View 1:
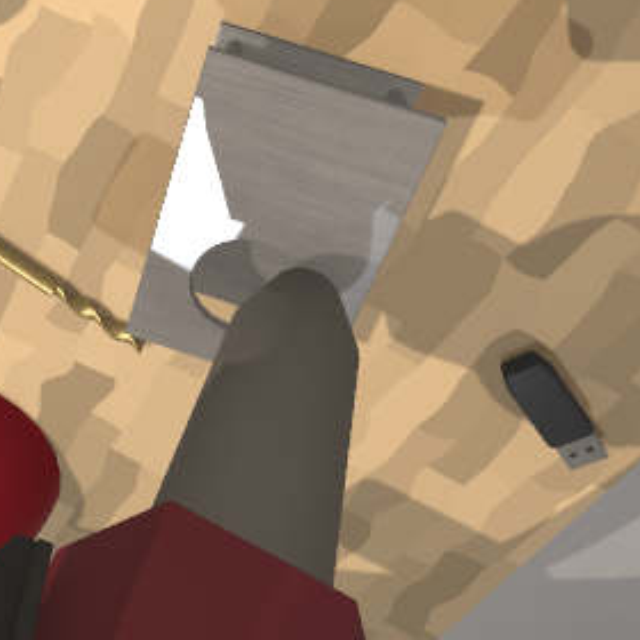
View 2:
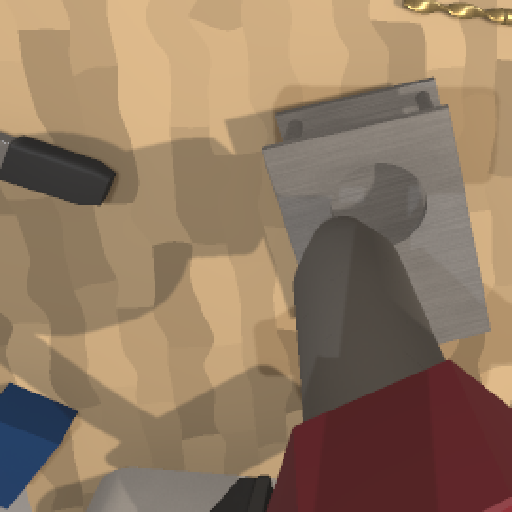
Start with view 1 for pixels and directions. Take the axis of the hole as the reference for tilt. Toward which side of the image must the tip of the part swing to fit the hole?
Left
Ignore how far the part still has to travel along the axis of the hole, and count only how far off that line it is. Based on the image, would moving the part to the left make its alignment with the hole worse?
No
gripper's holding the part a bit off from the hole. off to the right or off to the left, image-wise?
to the right
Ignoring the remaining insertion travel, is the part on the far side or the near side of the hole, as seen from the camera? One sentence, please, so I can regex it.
It is on the near side.
